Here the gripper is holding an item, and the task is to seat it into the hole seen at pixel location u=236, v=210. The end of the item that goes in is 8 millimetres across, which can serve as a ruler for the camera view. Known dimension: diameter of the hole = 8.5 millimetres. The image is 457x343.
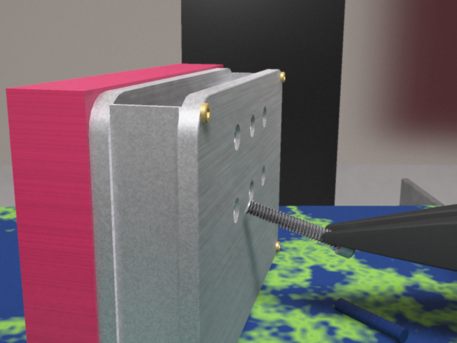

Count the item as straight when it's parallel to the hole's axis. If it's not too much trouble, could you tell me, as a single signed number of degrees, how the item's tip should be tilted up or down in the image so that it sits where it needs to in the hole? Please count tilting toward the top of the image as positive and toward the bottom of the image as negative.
-16°

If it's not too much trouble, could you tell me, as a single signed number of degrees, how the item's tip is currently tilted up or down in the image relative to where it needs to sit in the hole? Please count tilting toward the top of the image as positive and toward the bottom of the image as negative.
+16°

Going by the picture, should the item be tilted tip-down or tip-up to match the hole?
tip-down

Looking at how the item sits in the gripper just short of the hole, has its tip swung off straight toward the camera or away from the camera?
Its tip has swung 14° toward the camera.

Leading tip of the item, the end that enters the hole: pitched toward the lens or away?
Toward the lens

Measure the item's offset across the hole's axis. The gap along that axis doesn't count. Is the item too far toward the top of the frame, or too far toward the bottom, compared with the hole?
Too far toward the top

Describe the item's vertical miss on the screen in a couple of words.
Too far up

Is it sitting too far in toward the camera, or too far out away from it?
Too far out away from it

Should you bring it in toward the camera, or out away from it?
In toward the camera
